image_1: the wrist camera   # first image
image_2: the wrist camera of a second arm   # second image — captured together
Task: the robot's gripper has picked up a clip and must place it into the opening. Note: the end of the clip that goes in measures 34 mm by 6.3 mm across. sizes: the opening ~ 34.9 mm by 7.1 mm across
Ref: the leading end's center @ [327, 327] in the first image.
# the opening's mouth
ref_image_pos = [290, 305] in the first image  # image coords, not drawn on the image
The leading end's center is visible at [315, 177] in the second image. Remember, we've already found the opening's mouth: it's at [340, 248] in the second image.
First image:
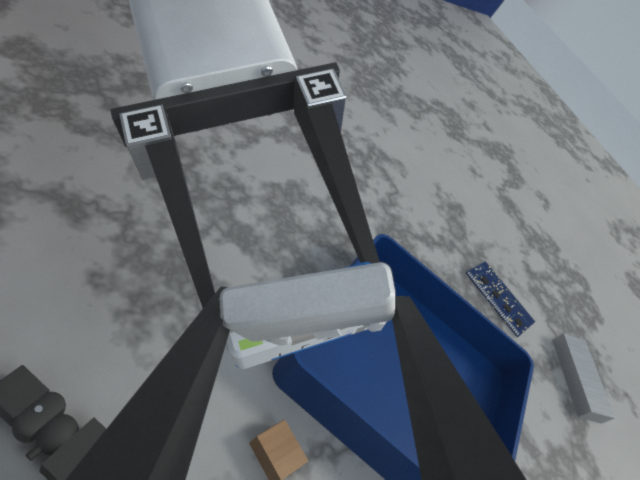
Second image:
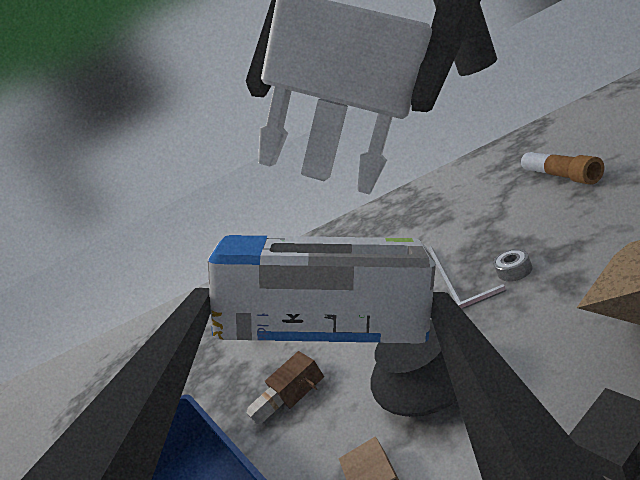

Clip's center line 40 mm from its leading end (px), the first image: [306, 296]

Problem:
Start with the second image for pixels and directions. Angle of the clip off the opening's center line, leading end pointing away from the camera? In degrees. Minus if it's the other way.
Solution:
-1

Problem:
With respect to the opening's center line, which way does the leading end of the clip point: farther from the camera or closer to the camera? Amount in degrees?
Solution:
Closer, 1°
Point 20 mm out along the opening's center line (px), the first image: [292, 285]
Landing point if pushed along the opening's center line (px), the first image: [323, 339]

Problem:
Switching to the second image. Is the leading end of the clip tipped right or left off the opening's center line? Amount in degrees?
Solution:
Left, 13°

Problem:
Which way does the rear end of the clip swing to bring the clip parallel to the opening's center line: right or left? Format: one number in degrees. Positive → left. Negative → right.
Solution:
13

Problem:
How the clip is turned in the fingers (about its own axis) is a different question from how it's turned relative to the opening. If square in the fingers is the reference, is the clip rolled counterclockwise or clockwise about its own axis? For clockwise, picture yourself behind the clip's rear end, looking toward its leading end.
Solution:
Counterclockwise
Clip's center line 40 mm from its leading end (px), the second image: [353, 17]
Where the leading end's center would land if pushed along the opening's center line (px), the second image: [314, 231]

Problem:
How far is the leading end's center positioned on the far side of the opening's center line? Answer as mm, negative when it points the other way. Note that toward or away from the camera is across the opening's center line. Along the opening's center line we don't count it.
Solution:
13.9

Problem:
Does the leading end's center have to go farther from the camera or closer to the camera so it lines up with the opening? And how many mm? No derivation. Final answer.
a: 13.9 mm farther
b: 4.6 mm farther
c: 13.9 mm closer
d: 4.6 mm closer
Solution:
c
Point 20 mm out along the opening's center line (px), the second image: [343, 168]

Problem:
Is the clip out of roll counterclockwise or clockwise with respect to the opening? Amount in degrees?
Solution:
Clockwise, 11°
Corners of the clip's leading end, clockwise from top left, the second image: [257, 163], [264, 160], [372, 190], [369, 194]
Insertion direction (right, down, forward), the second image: [-0.02, 0.95, 0.31]
